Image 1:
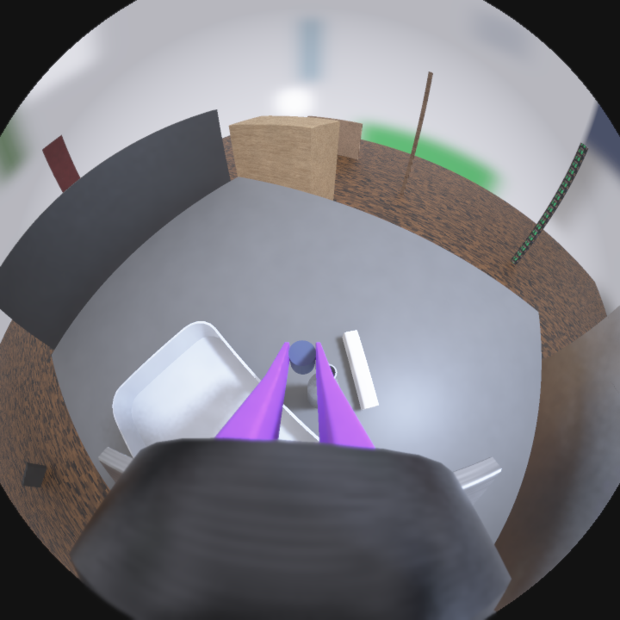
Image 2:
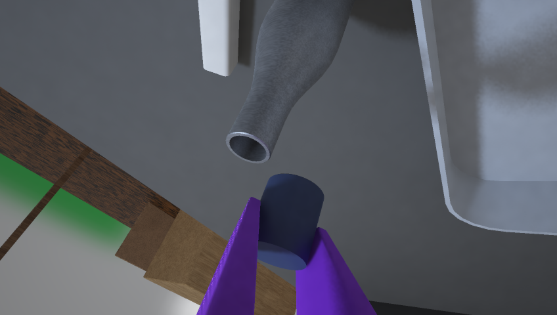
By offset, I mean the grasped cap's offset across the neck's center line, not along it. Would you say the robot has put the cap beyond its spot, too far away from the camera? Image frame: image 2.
Yes
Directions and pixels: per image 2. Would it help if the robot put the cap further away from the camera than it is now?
No
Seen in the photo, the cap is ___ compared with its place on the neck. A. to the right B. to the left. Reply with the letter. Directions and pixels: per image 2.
A
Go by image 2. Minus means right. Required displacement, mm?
15.6 mm
